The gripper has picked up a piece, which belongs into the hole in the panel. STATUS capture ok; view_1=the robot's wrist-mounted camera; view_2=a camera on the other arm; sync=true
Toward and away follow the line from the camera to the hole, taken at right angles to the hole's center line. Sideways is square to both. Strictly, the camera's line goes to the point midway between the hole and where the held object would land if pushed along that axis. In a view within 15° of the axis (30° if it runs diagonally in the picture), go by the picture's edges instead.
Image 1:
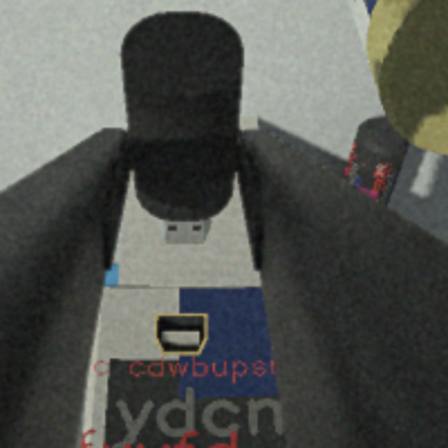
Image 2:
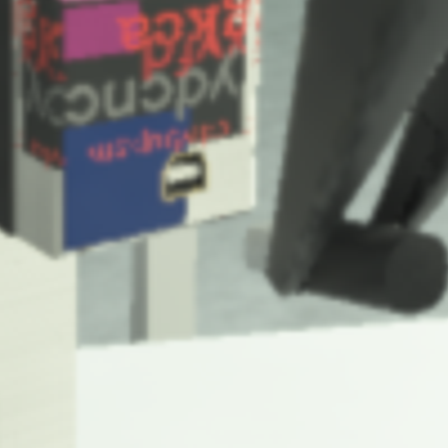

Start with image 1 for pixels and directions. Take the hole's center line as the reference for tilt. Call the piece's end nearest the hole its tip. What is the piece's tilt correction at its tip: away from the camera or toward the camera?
The tip needs 12° toward the camera.
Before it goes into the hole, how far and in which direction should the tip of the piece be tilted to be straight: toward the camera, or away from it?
12° toward the camera
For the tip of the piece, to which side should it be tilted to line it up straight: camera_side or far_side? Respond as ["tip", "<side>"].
["tip", "camera_side"]
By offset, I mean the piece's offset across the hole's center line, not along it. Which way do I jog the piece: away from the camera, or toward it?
toward
